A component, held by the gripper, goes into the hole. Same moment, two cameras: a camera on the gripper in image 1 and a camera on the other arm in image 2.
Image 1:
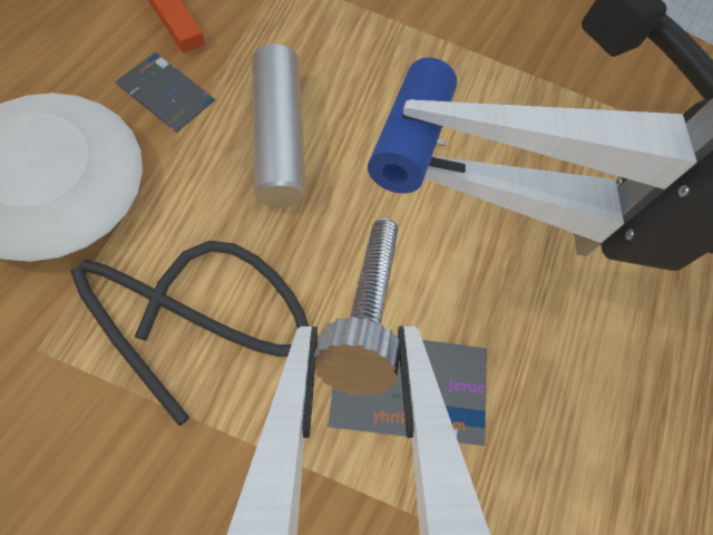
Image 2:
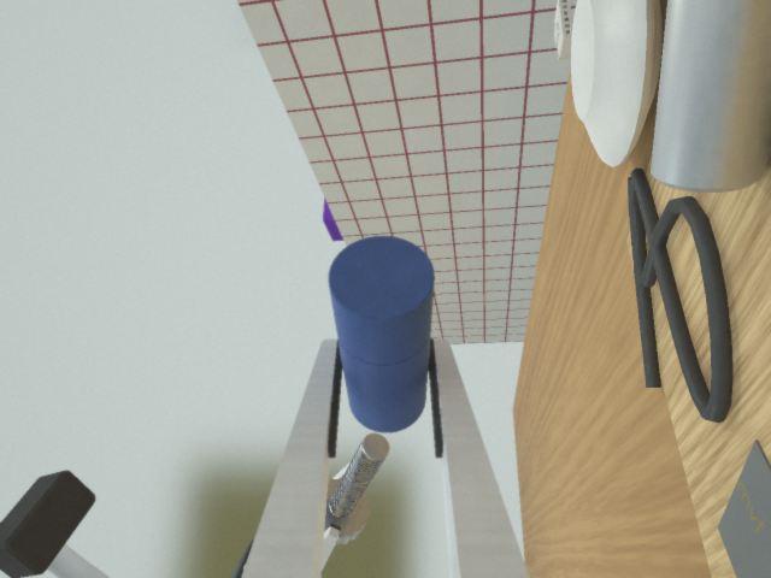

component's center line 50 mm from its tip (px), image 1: [362, 332]
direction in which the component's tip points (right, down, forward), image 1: [0.17, -0.68, 0.72]
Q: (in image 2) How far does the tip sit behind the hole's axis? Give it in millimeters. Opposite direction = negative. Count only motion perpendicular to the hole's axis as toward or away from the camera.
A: -3.5
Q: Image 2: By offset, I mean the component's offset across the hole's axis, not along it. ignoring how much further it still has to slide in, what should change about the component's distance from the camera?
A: make it farther
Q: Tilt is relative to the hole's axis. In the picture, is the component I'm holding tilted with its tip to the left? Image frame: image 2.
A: No
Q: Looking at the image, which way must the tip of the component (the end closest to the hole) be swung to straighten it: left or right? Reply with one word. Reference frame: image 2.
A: left
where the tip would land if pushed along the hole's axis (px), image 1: [406, 170]
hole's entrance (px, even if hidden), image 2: [387, 396]
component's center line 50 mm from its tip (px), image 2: [343, 502]
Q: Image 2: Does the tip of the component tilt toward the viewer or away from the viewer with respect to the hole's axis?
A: away
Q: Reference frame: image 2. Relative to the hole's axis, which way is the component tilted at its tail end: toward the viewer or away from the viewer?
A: toward
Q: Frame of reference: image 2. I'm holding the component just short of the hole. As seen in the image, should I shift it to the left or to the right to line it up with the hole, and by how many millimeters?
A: To the right, 4.7 mm
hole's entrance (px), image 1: [394, 173]
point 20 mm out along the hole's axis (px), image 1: [379, 212]
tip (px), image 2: [375, 445]
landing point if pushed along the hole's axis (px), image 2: [372, 408]
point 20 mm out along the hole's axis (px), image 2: [388, 424]
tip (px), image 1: [385, 227]
